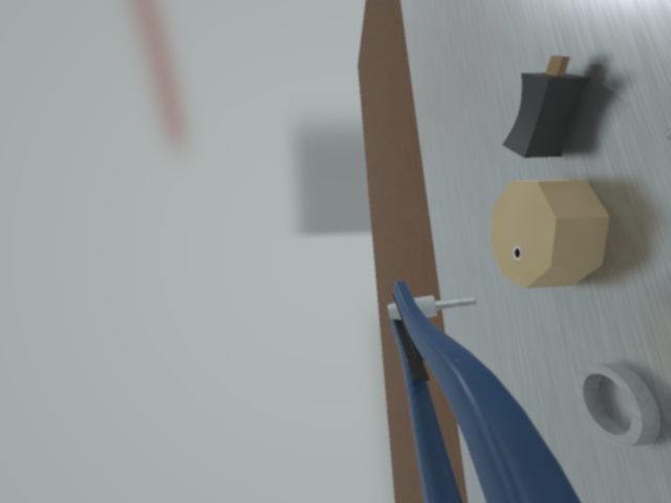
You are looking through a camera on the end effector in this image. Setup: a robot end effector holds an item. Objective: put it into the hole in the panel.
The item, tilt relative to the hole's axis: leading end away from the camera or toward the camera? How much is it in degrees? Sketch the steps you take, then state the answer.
Leading end at x=475, y=300
30 mm back along its center line: x=407, y=309
If it were straight, that would be at x=408, y=303
The difference has a component of 3.3 px away from the camera
At about 0.6 px/mm, that's 3.3 / 0.6 = 5.5 mm
Its tail end leans asin(5.5 / 30) = 11° that way, so its leading end points toward the camera
So: toward, 11 deg
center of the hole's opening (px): x=517, y=253
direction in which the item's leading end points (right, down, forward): [0.98, -0.16, -0.13]
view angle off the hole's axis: 58 deg
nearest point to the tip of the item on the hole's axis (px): x=470, y=255
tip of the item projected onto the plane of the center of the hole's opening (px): x=523, y=297
